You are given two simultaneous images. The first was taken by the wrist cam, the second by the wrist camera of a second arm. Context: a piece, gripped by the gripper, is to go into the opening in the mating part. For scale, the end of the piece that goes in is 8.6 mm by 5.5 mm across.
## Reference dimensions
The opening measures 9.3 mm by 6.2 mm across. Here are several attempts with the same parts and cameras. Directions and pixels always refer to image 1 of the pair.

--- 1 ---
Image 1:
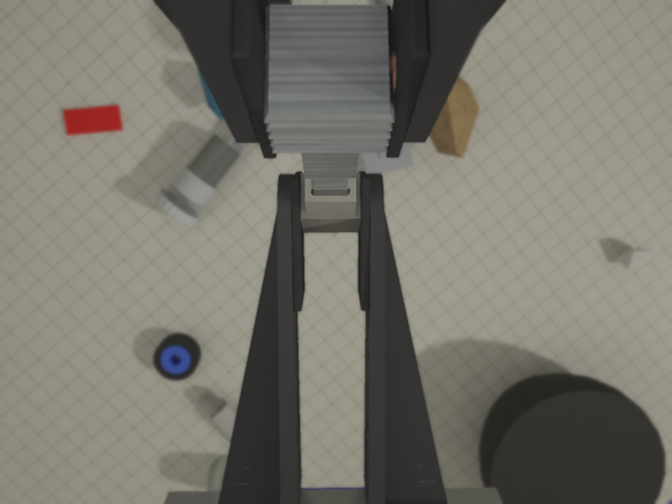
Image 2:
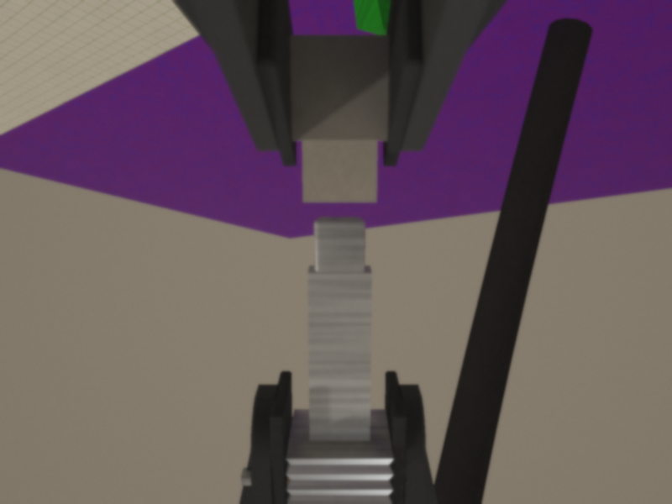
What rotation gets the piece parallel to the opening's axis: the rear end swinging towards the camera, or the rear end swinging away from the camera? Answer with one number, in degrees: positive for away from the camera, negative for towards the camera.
0.0
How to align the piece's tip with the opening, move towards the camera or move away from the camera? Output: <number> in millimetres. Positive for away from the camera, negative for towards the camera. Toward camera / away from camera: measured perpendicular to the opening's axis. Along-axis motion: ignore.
0.0
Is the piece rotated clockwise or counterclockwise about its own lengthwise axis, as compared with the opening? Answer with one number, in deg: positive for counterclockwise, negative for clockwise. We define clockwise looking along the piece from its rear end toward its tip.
0.0
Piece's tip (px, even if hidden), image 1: (330, 178)
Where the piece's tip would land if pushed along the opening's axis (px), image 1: (330, 183)
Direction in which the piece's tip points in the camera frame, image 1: [-0.01, 0.20, 0.98]

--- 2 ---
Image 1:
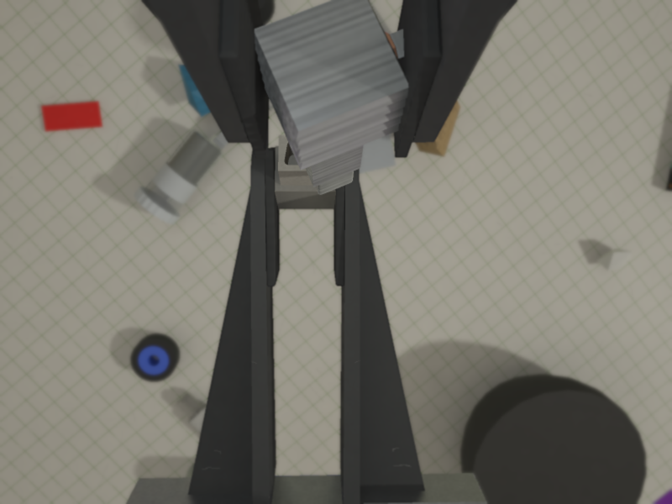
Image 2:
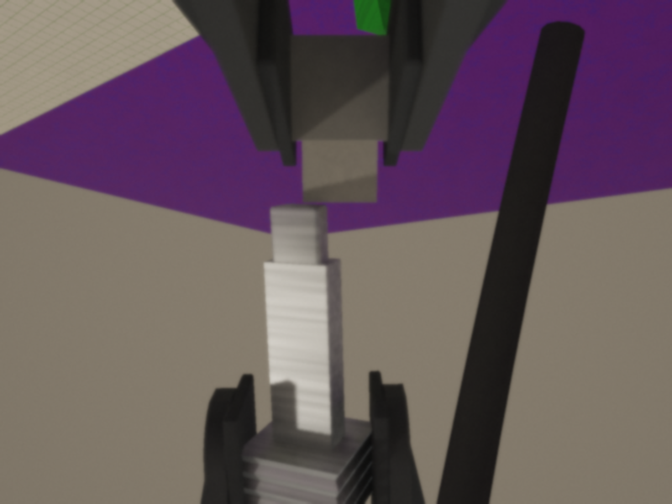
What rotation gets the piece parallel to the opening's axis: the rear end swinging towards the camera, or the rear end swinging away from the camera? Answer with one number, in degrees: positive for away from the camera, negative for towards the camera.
1.4
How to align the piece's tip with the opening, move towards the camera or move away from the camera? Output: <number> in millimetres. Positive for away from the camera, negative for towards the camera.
6.4
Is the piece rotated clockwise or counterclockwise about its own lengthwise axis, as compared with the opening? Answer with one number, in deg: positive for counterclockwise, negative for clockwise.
22.8
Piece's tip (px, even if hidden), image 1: (331, 178)
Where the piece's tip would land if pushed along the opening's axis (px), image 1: (331, 179)
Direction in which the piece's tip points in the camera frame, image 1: [-0.01, 0.20, 0.98]

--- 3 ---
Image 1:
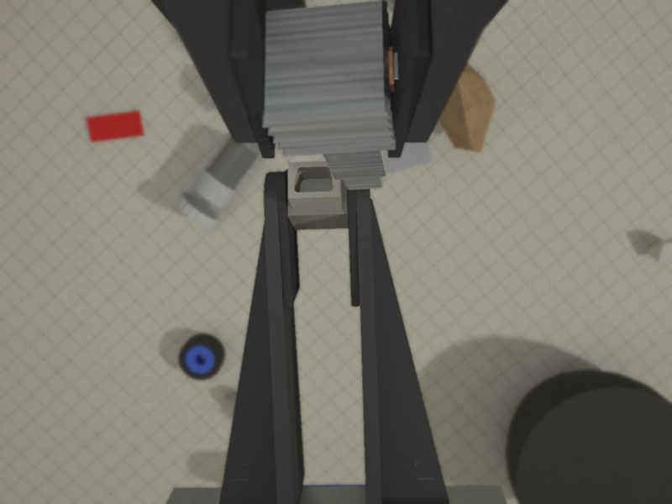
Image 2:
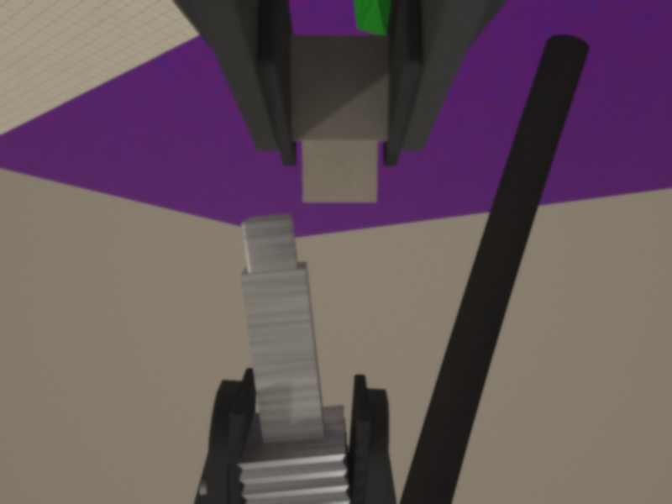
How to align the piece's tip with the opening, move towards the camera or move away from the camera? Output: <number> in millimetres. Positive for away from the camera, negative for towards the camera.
3.0
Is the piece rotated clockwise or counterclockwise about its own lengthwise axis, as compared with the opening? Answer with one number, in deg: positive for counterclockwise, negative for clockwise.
-0.4
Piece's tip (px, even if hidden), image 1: (365, 178)
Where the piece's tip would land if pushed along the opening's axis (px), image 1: (365, 182)
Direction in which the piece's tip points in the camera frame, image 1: [0.15, 0.19, 0.97]

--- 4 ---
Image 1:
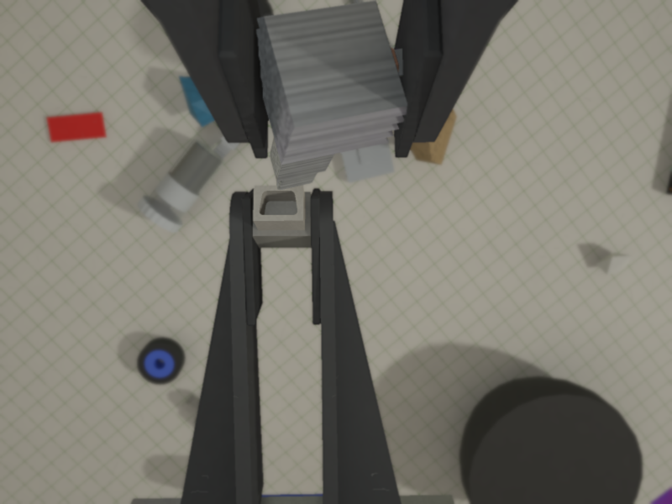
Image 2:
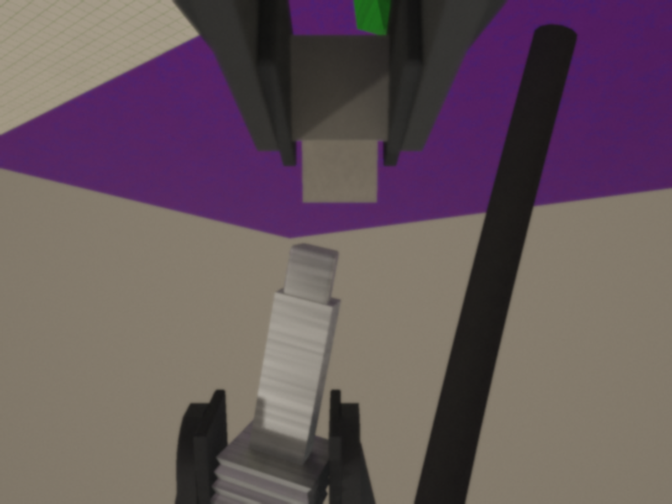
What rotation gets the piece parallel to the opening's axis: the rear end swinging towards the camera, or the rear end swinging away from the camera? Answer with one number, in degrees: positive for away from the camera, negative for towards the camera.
3.5
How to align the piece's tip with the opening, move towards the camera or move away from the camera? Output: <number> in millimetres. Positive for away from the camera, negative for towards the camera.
-2.5
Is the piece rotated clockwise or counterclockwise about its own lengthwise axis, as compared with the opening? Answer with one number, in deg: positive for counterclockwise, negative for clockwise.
15.4
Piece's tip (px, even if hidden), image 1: (292, 175)
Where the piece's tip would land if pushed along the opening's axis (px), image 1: (295, 188)
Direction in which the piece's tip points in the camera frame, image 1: [-0.19, 0.18, 0.96]
